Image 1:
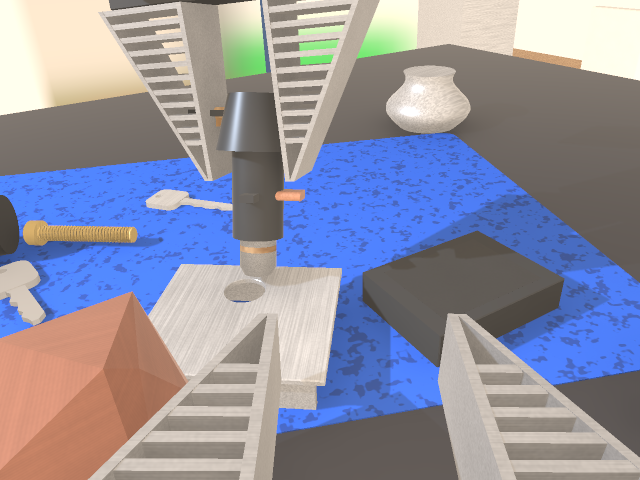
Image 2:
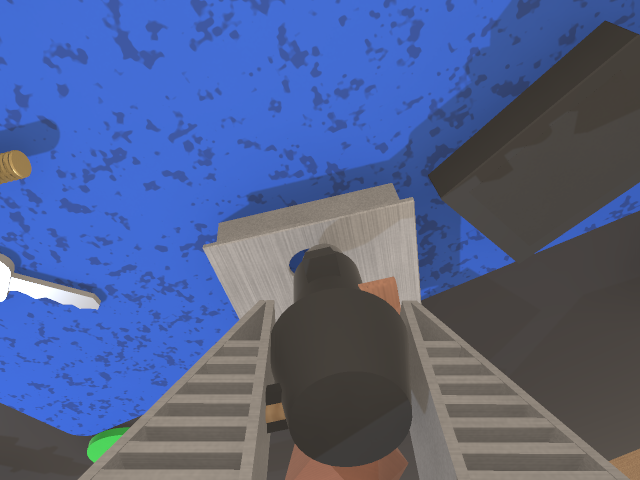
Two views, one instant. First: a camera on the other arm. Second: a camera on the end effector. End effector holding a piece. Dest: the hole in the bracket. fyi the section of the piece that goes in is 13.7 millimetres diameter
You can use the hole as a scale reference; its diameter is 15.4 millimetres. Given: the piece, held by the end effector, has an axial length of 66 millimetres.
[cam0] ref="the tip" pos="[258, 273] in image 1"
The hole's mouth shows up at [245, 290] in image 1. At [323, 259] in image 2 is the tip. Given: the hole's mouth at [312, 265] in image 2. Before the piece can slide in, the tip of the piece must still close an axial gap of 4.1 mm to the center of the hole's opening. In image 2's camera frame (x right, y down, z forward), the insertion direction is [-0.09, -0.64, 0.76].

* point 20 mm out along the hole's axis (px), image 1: [238, 244]
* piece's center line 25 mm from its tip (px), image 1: [258, 208]
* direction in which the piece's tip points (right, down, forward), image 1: [-0.02, 0.98, 0.19]
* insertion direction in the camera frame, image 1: [0.04, 0.87, 0.48]
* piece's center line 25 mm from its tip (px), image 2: [330, 300]
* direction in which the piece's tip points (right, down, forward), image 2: [-0.04, -0.37, 0.93]
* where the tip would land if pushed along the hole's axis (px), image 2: [321, 251]
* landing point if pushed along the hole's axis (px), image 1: [259, 282]
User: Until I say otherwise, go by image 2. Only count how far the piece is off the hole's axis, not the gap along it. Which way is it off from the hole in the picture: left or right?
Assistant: Right
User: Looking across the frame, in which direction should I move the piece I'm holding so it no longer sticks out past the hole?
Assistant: To the left.
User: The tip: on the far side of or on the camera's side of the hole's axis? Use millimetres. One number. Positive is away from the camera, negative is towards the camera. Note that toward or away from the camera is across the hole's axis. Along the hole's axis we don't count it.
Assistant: -5.9
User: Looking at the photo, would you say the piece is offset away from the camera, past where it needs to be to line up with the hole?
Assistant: No
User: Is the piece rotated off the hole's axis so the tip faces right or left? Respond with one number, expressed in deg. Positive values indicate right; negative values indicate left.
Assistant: 0
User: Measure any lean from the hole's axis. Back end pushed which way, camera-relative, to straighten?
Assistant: Away from the camera.
